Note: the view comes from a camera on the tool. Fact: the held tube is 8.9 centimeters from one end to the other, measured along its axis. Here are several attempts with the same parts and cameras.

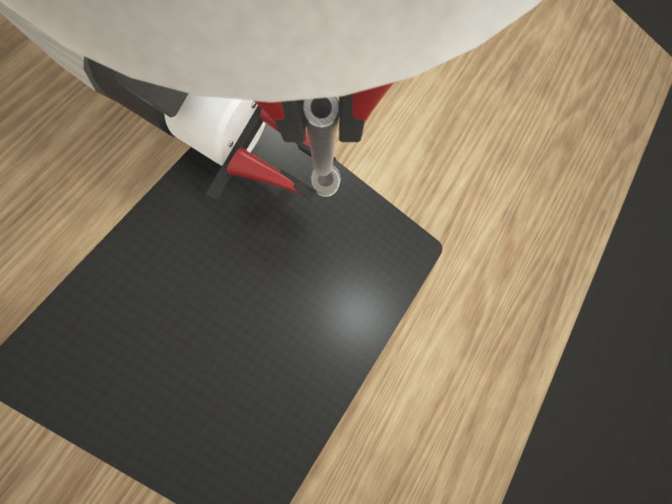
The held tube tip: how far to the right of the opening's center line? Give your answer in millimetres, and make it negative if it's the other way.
-1.7
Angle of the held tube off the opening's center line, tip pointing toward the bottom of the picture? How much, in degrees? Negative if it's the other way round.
0
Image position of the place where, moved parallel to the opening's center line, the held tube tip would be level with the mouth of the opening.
[323, 174]
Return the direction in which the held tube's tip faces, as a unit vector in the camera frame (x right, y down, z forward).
[-0.04, -0.10, 0.99]

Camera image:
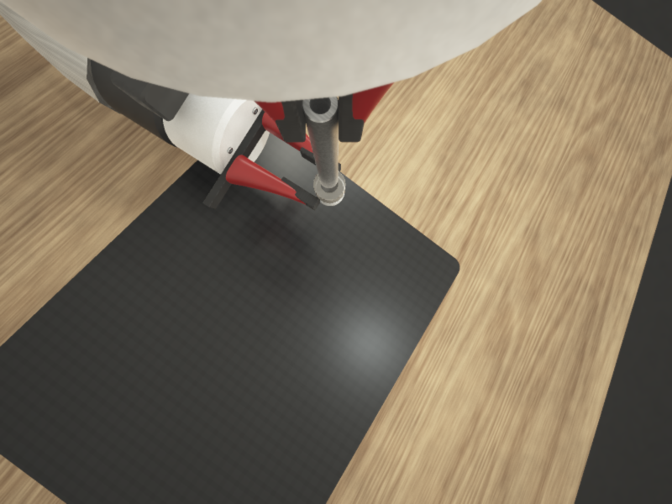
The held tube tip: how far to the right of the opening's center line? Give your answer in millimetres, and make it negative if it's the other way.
0.0
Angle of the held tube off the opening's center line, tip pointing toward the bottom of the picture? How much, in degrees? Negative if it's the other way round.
0
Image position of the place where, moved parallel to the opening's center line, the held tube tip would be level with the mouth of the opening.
[329, 184]
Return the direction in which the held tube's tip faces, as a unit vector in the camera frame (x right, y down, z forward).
[0.00, 0.00, 1.00]

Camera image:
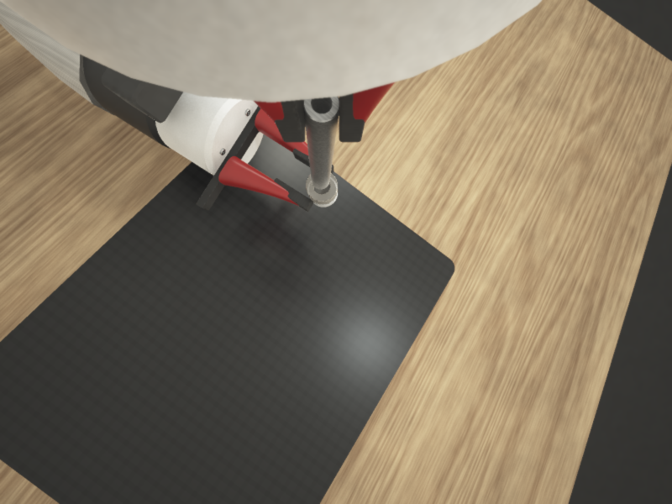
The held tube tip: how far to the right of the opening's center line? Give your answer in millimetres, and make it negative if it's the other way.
0.0
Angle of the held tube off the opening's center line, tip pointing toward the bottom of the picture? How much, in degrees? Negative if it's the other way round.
1
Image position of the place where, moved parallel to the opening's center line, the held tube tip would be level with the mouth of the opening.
[321, 185]
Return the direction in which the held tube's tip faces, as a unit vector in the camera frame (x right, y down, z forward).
[-0.06, 0.02, 1.00]
